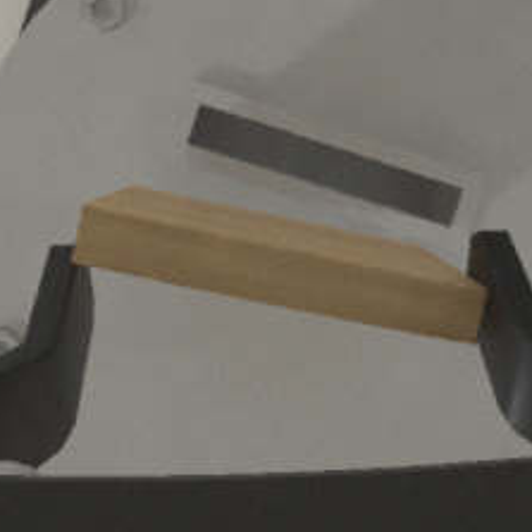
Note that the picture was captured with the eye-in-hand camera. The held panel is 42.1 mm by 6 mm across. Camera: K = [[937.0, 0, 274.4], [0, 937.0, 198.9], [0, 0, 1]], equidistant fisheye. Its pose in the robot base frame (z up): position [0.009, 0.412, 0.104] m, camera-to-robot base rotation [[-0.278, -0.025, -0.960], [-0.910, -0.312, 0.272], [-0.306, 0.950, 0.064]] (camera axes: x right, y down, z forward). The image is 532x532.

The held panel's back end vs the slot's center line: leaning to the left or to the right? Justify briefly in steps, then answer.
Leading end at (273, 235)
30 mm back along its center line: (279, 263)
If it were straight, that would be at (291, 270)
The difference has a component of 12.5 px to the left
At about 8.98 px/mm, that's 12.5 / 8.98 = 1.4 mm
Its back end leans asin(1.4 / 30) = 3° that way, so its leading end points to the right
=> Left

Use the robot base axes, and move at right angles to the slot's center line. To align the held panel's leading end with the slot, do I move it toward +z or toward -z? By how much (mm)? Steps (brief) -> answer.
Move to the right ≈ 8.8 mm, along [-0.34, -0.89, -0.31]
Move toward the bottom of the picture ≈ -9.4 mm, along [-0.11, -0.29, 0.95]
z: 8.8 × -0.31 + -9.4 × 0.95 = -11.7 mm
=> 11.7 mm -z

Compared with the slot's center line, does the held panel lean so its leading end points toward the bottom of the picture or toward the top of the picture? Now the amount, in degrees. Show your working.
Leading end at (273, 235)
30 mm back along its center line: (279, 263)
If it were straight, that would be at (291, 270)
The difference has a component of 7.0 px toward the top of the picture
At about 8.88 px/mm, that's 7.0 / 8.88 = 0.8 mm
Its back end leans asin(0.8 / 30) = 2° that way, so its leading end points toward the bottom of the picture
=> 2° down

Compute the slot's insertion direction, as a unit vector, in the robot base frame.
[-0.93, 0.36, 0.00]

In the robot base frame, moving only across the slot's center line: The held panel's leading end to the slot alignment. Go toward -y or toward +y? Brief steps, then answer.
Move to the right ≈ 8.8 mm, along [-0.34, -0.89, -0.31]
Move toward the bottom of the picture ≈ -9.4 mm, along [-0.11, -0.29, 0.95]
y: 8.8 × -0.89 + -9.4 × -0.29 = -5.1 mm
=> -y

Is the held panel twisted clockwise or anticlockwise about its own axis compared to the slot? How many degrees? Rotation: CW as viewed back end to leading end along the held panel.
6° anticlockwise

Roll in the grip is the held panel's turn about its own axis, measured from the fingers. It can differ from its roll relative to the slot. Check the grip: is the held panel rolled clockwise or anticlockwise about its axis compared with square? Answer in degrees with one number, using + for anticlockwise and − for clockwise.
-14

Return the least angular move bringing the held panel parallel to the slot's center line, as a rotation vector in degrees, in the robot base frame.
[0, -1, -3]

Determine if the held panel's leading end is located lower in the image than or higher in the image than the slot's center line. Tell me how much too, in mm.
9.4 mm lower
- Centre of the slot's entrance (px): (327, 166)
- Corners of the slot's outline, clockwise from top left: (199, 103), (463, 188), (450, 228), (186, 144)
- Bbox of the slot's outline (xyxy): [186, 103, 463, 228]
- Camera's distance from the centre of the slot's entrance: 14.1 cm
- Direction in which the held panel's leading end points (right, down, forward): [-0.02, -0.06, 1.00]

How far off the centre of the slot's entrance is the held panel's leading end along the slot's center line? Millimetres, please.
Can't tell exactly when looking along the axis: about 0 to 16 mm. A side view would help.
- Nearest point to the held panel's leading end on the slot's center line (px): (334, 169)
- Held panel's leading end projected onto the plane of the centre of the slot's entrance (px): (269, 229)
